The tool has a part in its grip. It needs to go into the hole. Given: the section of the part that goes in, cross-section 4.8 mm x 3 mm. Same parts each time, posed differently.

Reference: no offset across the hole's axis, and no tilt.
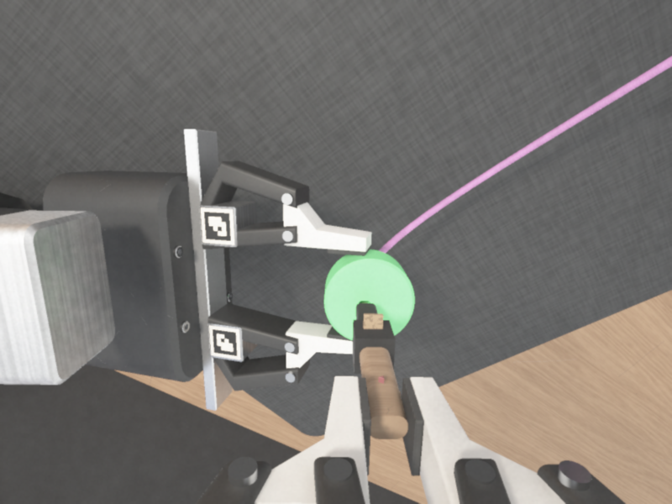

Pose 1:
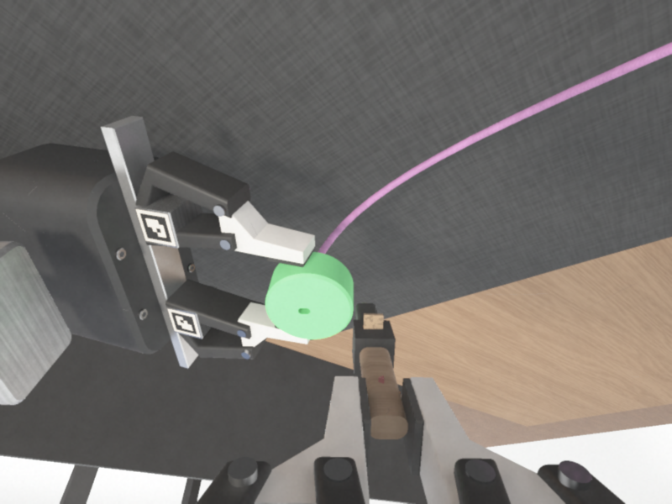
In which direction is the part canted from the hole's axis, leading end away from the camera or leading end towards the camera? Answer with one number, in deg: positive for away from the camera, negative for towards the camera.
19.8

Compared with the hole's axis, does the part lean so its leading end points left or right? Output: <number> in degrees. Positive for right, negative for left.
-1.2
